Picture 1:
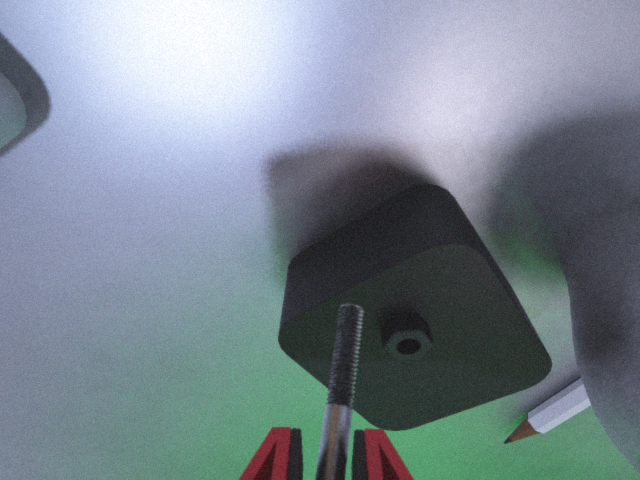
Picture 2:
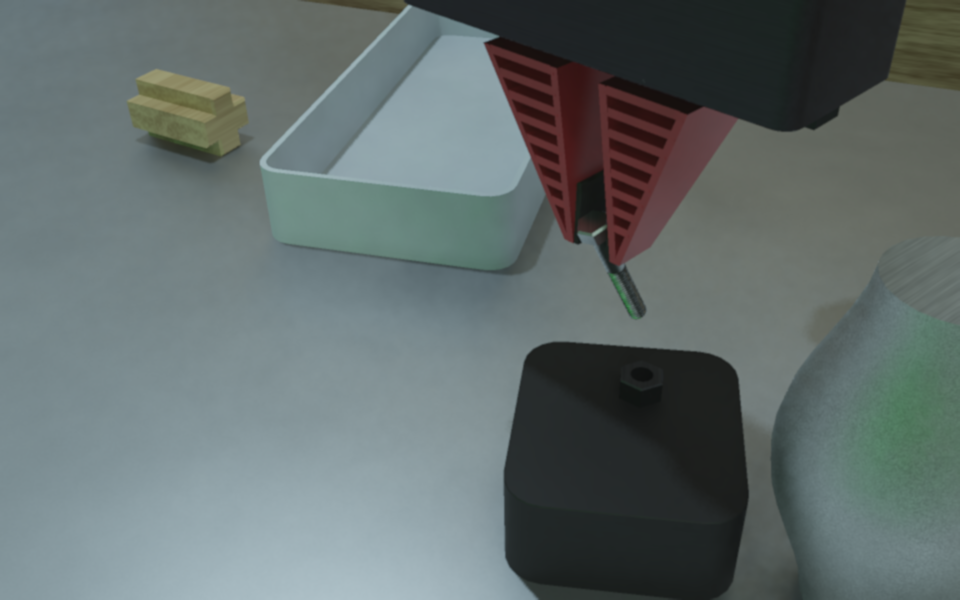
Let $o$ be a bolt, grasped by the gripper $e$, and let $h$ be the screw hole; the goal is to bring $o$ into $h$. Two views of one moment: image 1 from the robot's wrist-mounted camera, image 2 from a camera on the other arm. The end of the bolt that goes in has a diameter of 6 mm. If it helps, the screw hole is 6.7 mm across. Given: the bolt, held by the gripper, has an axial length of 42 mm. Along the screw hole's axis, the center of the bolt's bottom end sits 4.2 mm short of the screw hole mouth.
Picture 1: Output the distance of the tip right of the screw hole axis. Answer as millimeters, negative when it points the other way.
-13.0
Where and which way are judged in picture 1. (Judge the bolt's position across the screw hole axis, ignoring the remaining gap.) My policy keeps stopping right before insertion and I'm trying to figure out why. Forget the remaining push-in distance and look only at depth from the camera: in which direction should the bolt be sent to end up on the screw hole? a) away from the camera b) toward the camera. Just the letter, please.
a
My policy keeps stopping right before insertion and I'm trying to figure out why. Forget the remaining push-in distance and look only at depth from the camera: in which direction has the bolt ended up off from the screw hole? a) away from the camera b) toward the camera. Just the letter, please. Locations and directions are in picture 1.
b
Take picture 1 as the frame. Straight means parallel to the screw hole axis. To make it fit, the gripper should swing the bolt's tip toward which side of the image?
Left
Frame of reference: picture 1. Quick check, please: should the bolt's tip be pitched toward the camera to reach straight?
No
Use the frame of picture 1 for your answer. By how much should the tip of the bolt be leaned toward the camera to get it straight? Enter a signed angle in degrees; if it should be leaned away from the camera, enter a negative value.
-23°
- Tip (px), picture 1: (351, 308)
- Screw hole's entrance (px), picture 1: (408, 346)
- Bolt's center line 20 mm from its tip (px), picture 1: (340, 395)
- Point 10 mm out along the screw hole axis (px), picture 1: (414, 378)
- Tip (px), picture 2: (638, 312)
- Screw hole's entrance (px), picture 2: (641, 374)
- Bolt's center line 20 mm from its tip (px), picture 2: (617, 271)
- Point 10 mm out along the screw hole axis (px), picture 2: (644, 347)
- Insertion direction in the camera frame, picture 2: [0.03, 0.81, 0.58]
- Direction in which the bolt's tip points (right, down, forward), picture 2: [0.41, 0.61, 0.67]
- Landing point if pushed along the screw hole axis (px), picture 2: (637, 322)
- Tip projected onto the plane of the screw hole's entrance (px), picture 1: (351, 295)
